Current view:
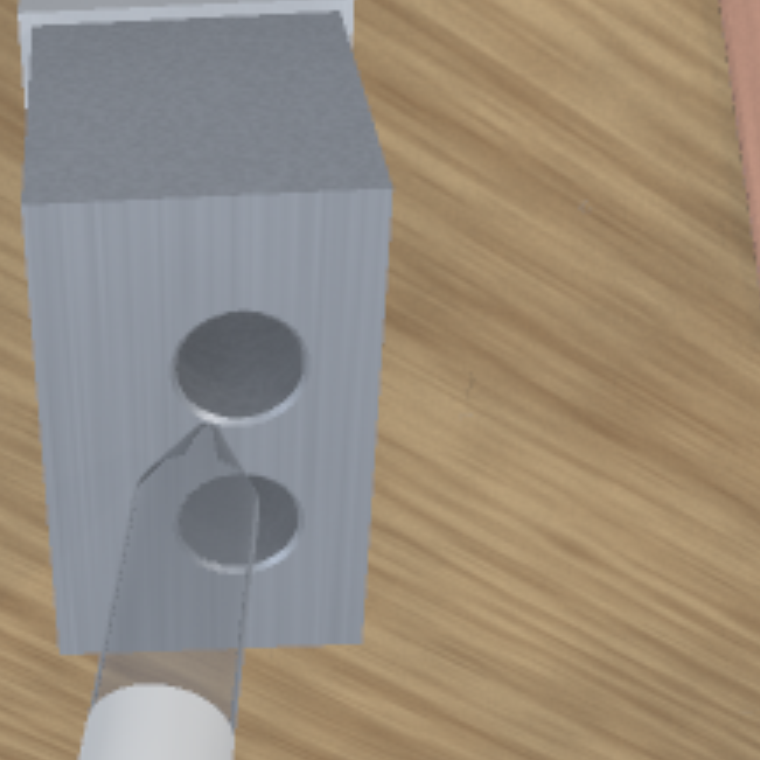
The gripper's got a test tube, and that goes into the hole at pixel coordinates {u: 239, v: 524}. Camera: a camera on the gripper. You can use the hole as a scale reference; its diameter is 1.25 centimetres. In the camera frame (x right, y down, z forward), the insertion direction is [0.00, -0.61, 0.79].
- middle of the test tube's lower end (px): (206,435)
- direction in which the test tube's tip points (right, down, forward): [0.15, -0.62, 0.77]
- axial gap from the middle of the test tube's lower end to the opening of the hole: 5 mm
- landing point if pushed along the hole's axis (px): (203,403)
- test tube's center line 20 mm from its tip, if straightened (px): (219,572)
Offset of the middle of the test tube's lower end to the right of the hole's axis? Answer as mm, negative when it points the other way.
-2
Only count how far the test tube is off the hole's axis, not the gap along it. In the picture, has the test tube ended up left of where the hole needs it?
Yes
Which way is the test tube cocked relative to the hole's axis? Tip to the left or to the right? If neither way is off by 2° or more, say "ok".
right
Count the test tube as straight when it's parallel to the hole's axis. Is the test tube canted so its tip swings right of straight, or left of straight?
Right
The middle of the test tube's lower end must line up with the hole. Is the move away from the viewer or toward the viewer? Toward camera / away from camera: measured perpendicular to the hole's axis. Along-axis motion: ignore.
away
